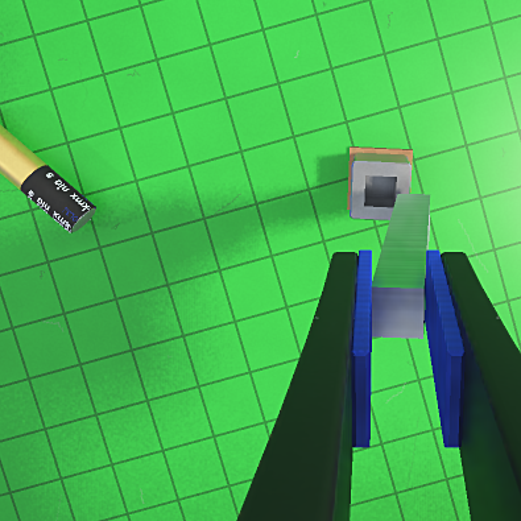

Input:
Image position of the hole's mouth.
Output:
[380, 191]
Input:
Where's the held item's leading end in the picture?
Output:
[413, 209]
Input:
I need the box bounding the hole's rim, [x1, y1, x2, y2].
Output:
[364, 175, 396, 207]
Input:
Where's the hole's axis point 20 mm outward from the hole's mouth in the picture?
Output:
[381, 205]
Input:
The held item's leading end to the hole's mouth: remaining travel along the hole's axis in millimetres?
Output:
Can't tell exactly when looking along the axis: roughly 2 to 22 mm. A side view would help.
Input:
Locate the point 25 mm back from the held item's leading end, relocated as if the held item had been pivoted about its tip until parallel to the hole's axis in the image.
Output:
[420, 232]
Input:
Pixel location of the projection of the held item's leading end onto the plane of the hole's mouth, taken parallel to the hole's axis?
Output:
[411, 200]
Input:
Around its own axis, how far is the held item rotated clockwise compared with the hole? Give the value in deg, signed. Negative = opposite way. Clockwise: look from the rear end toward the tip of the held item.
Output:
-3
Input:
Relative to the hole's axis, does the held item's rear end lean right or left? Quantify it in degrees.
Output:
5° left
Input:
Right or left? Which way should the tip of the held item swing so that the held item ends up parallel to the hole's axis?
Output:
left
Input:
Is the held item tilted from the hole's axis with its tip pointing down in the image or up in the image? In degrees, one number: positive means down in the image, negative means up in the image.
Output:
-2
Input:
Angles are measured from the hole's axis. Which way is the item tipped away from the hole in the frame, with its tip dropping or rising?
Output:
rising
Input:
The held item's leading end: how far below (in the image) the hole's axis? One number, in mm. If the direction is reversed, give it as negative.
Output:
2
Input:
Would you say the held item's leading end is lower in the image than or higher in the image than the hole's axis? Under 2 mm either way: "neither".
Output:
lower
